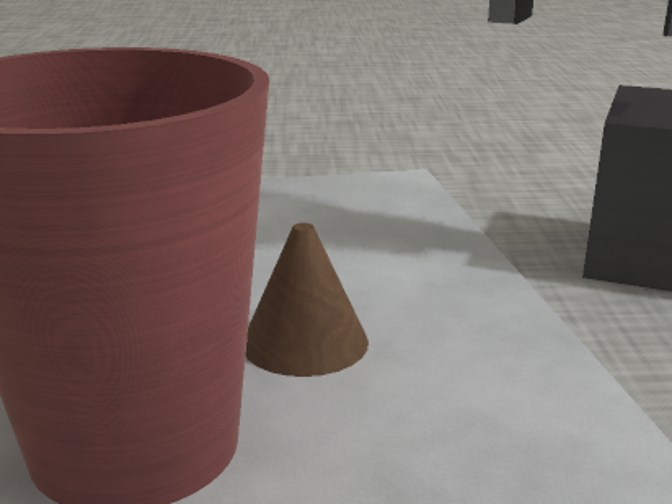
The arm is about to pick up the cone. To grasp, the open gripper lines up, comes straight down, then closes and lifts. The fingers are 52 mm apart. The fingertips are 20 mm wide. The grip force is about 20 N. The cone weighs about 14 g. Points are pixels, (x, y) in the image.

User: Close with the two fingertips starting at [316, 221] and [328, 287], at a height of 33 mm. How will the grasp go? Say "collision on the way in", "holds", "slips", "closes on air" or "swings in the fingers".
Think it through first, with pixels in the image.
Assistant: Way in: clear.
The fingers overlap it by 9 mm from their tips.
Width at the pads: 13 mm
Once gripped, the pads press on it about 25° from head-on.
Weight: about 14 g
Center of mass: [304, 310], 1 mm horizontally from the middle of where it's gripped
The pads can hold that.
Answer: holds
